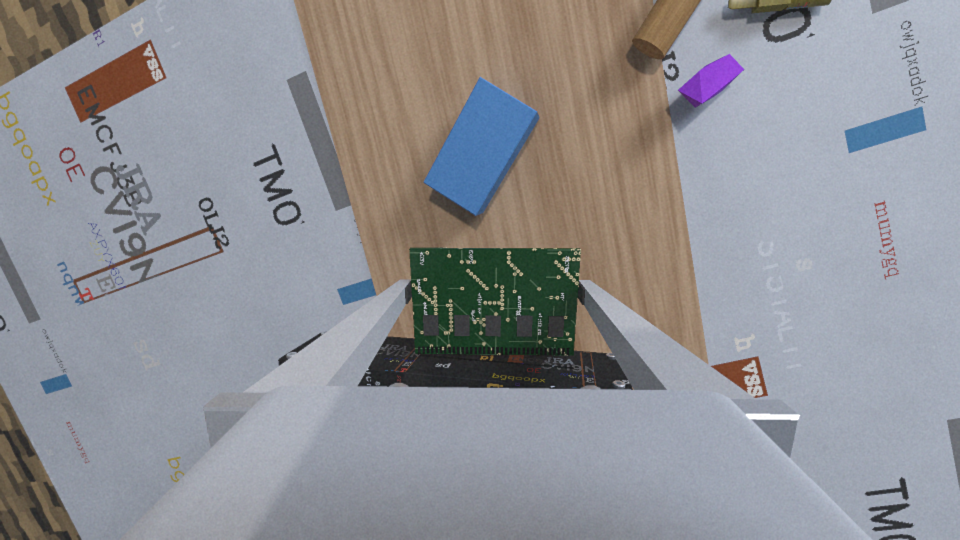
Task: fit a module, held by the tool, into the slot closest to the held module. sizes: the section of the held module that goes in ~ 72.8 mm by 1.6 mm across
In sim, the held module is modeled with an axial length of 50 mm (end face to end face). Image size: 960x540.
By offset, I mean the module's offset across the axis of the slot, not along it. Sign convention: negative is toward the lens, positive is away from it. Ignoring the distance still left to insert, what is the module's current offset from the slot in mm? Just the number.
-2.8
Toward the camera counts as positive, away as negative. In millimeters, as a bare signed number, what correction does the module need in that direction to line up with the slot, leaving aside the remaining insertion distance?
-2.8
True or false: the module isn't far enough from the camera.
True
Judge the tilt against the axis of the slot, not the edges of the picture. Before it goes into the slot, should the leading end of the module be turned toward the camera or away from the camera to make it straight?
toward
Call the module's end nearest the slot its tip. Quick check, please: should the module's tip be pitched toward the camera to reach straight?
Yes
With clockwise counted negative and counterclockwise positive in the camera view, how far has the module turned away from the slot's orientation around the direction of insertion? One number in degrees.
+9°
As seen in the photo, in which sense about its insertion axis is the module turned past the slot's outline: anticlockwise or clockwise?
anticlockwise
